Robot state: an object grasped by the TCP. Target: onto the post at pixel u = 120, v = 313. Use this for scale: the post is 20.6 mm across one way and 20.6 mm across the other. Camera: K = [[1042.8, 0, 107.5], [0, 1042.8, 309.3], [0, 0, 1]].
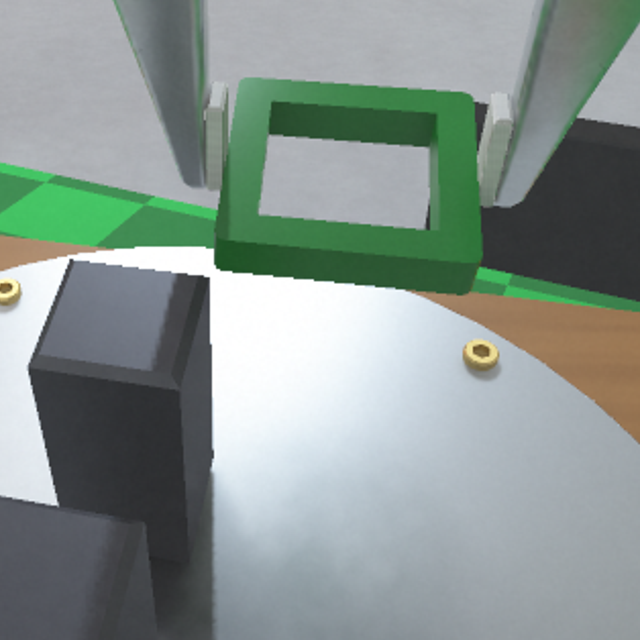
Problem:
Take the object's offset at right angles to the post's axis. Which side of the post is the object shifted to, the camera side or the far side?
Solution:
The far side, 21 mm.

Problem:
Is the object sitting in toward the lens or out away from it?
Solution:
out

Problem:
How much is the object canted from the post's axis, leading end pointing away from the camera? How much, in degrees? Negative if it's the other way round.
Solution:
3

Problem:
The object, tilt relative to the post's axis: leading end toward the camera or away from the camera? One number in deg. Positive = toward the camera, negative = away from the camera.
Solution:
-3

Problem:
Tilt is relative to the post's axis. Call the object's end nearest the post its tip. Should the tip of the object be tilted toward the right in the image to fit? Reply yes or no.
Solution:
yes

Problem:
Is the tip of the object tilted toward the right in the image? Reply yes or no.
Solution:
no

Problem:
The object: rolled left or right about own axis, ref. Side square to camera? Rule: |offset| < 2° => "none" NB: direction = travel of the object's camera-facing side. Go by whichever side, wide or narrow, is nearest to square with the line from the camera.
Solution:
right

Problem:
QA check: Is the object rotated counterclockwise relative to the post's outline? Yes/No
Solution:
Yes

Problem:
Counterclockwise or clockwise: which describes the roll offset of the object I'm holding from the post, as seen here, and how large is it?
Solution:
Counterclockwise, 4°.
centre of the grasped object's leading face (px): (344, 195)
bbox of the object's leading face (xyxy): [211, 110, 472, 298]
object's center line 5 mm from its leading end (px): (349, 170)
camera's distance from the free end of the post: 14.1 cm
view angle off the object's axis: 46°
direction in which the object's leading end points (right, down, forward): [0.06, 0.64, 0.77]
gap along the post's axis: 2 mm
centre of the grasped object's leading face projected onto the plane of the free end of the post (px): (343, 208)
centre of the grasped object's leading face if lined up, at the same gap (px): (119, 301)
